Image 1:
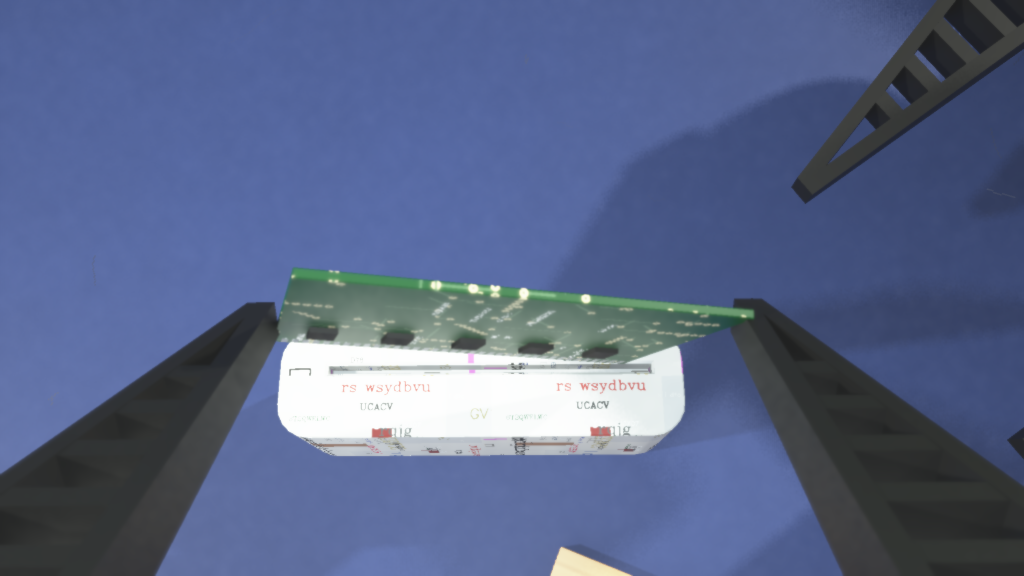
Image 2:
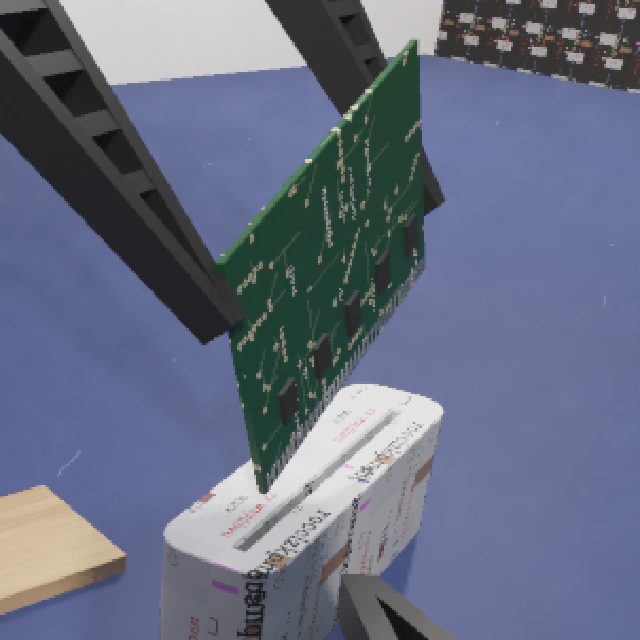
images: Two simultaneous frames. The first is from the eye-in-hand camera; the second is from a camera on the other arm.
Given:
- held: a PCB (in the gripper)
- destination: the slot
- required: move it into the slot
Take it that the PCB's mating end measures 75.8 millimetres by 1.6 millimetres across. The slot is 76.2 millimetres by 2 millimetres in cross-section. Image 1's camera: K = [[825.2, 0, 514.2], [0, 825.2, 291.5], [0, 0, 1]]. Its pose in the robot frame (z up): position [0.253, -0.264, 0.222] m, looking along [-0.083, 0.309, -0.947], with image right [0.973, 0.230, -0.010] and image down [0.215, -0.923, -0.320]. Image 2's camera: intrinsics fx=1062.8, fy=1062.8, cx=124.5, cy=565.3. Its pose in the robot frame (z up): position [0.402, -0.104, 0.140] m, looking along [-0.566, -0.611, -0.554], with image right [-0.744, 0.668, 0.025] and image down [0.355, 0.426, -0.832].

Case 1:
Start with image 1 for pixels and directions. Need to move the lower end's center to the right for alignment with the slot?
Yes

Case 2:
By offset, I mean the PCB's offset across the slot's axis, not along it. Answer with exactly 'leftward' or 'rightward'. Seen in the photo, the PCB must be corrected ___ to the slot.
rightward

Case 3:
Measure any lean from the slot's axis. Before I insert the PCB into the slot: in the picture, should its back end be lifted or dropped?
Lifted

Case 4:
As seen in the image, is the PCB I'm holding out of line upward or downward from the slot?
downward

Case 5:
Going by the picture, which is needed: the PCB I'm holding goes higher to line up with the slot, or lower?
higher

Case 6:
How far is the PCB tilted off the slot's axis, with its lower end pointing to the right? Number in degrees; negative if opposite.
-19

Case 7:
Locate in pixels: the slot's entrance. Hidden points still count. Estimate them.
(489, 368)

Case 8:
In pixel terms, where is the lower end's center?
(459, 349)

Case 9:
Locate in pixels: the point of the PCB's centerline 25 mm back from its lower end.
(495, 327)

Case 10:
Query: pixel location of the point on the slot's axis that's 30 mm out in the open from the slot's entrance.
(483, 333)

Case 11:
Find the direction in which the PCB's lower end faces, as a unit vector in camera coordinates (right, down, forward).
[-0.32, 0.23, 0.92]

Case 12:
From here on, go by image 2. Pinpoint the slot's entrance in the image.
(327, 470)

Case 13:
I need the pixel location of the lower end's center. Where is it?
(348, 372)

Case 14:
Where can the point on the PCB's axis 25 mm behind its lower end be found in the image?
(338, 268)

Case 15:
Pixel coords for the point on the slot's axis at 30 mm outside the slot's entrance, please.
(347, 337)

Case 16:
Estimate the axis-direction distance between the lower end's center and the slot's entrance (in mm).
20.4

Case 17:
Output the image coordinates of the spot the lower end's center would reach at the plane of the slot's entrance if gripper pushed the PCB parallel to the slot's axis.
(335, 460)

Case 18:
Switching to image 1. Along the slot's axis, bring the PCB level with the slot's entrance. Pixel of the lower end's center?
(466, 371)
